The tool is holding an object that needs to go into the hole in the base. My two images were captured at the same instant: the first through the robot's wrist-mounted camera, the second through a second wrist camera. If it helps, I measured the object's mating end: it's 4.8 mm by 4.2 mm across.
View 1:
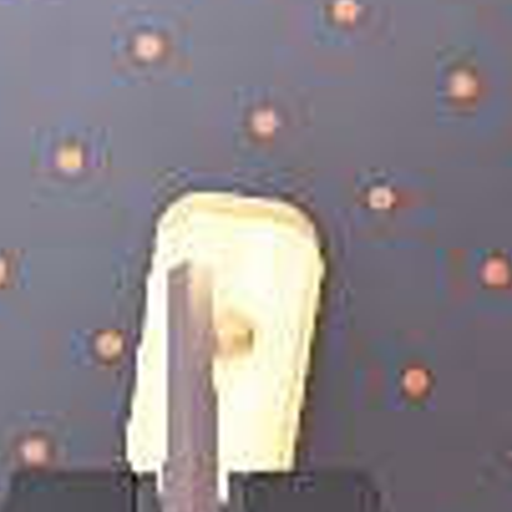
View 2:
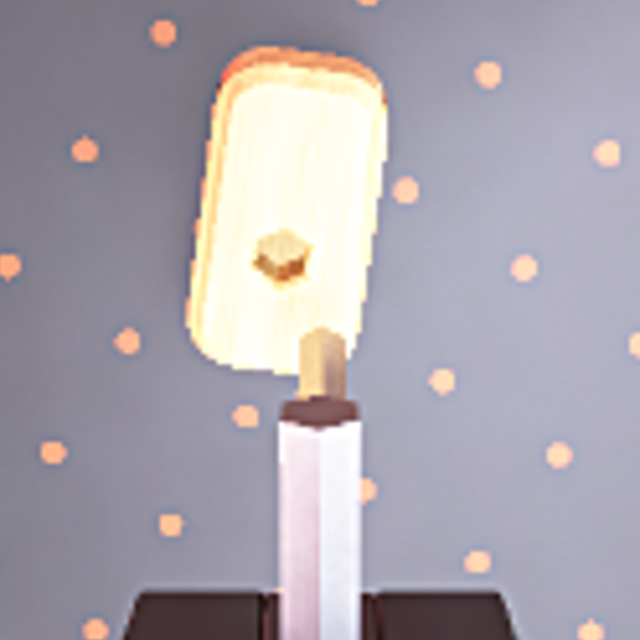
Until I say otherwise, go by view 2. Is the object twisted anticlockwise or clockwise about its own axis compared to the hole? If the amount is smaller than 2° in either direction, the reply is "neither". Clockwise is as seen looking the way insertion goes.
anticlockwise
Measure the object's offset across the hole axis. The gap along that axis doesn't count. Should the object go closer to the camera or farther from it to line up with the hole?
Closer
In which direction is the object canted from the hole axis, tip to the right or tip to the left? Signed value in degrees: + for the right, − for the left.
0
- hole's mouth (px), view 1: (230, 337)
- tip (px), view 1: (190, 279)
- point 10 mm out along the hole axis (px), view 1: (232, 378)
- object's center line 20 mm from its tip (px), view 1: (190, 362)
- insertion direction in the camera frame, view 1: [0.00, -0.18, 0.98]
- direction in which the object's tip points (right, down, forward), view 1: [0.00, -0.18, 0.98]
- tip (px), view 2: (322, 348)
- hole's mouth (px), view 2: (280, 258)
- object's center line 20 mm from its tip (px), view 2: (321, 438)
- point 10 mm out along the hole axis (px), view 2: (278, 295)
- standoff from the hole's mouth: 4 mm
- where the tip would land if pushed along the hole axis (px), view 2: (322, 332)
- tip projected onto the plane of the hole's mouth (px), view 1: (190, 265)
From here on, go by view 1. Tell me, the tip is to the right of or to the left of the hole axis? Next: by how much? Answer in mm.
4 mm left
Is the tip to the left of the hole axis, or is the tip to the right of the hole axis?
left
